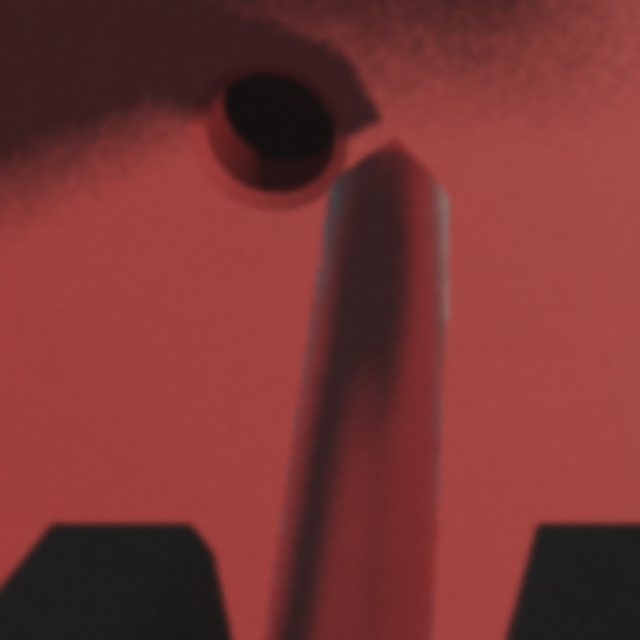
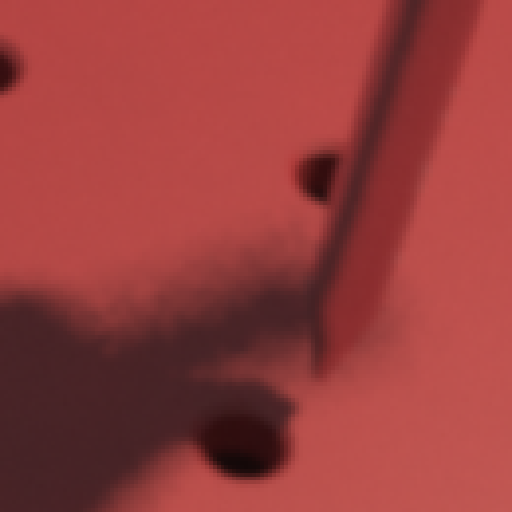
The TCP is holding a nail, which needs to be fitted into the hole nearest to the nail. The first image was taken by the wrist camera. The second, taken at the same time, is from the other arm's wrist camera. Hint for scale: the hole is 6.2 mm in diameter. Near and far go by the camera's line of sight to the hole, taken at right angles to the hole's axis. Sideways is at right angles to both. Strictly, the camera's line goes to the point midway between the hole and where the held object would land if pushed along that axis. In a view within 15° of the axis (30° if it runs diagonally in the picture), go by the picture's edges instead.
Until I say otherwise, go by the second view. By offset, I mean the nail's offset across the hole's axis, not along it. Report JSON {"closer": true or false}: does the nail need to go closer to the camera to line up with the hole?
{"closer": true}
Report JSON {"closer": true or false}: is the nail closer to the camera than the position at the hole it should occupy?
{"closer": false}
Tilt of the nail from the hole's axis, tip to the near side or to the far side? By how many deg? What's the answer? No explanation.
near side, 3 degrees
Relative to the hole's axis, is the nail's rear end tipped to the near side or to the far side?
far side
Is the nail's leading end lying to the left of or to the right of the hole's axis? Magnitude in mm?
right, 4.4 mm
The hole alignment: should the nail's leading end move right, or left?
left
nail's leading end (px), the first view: (394, 146)
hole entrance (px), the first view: (269, 139)
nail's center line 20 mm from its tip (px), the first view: (377, 324)
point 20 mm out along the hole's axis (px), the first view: (193, 313)
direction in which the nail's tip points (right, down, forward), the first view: [-0.14, -0.48, 0.86]
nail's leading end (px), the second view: (319, 377)
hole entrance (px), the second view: (243, 440)
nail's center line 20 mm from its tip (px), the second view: (384, 165)
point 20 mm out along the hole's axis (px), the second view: (278, 241)
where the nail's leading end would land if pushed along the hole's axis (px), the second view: (313, 404)
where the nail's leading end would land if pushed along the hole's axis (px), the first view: (401, 124)
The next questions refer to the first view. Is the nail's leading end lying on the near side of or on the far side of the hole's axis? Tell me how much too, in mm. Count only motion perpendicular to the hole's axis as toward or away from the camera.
near side, 3.3 mm
